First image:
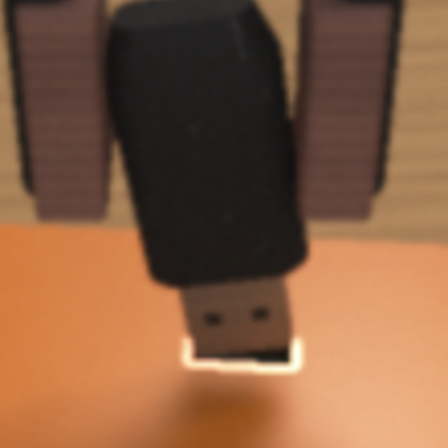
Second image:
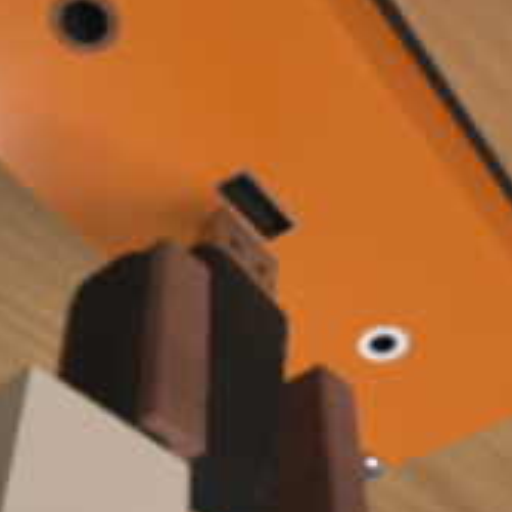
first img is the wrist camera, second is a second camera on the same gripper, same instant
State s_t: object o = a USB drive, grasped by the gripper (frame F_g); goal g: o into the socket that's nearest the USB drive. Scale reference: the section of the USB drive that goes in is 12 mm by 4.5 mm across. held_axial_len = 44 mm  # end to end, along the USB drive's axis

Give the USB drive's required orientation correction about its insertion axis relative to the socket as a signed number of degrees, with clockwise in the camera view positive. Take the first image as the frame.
4°

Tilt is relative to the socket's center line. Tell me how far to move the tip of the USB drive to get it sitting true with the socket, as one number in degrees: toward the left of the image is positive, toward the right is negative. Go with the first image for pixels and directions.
9°

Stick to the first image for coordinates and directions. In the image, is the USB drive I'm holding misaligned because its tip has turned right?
Yes

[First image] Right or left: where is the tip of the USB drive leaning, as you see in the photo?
right

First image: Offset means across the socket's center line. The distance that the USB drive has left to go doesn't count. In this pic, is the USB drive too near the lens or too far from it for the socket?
Too near

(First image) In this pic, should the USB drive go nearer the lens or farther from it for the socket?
Farther

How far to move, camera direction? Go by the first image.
3.1 mm away from the camera.
